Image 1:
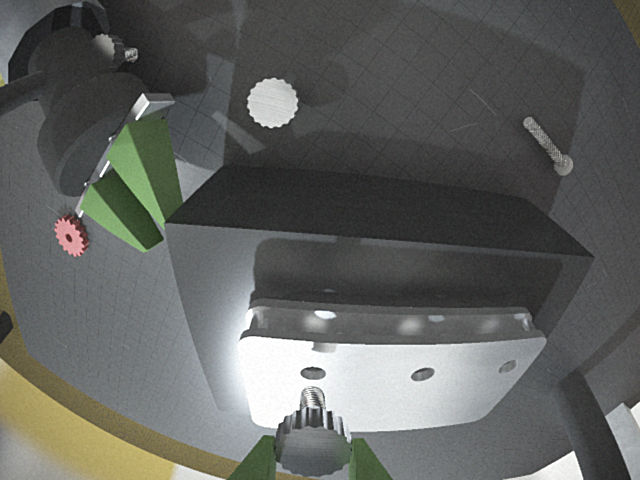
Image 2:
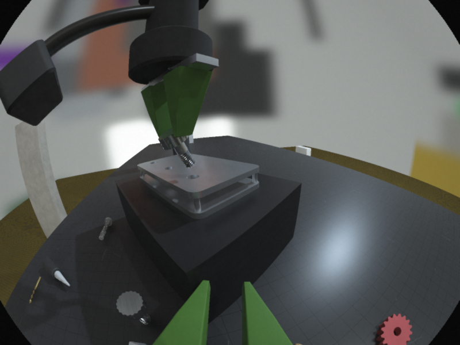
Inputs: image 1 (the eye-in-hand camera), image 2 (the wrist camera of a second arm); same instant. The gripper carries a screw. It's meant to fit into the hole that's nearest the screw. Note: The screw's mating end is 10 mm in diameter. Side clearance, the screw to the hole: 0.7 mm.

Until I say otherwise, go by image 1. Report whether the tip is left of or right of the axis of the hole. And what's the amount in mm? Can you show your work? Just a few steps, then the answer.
Tip at [312, 394], hole at [313, 373]
Gap along the axis ≈ 11.2 mm
Pushed straight in, it lands at [313, 372]
Its miss has a component of 0.1 px right
Scale that way ≈ 2.37 px/mm
Offset = 0.1 / 2.37 = 0.0 mm
Answer: 0.0 mm
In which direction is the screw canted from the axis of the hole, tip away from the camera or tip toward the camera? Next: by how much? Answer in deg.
away, 26°
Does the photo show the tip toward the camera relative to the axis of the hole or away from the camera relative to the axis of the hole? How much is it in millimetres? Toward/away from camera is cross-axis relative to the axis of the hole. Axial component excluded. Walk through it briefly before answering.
Image 1: tip at [312, 394], hole at [313, 373]
Image 2: tip at [190, 164], hole at [192, 176]
Let g be the gap along the axis, d the offset away from image 1's camera, and s the offset to the right in image 1
s ≈ 0.0 mm
In image 1 it looks 8.8 mm out along the axis: 0.83 g + 0.56 d = 8.8
In image 2 it looks -0.8 mm across the axis (right is positive): 0.82 d - 0.57 s = -0.8
Solving: g = 11.3 mm, d = -1.0 mm
Answer: toward, 1.0 mm
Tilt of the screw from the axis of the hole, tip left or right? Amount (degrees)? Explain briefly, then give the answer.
Tip at [312, 394]
30 mm back along its center line: [313, 445]
If it were straight, that would be at [309, 464]
The difference has a component of 2.7 px right
At about 3.07 px/mm, that's 2.7 / 3.07 = 0.9 mm
Its back end leans asin(0.9 / 30) = 2° that way, so its tip points left
Answer: left, 2°
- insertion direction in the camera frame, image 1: [0.02, -0.50, 0.86]
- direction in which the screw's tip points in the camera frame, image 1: [-0.03, -0.07, 1.00]
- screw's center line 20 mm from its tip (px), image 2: [179, 146]
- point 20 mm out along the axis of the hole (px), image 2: [190, 154]
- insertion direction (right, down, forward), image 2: [0.05, 0.95, 0.31]
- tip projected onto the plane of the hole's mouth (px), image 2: [192, 177]
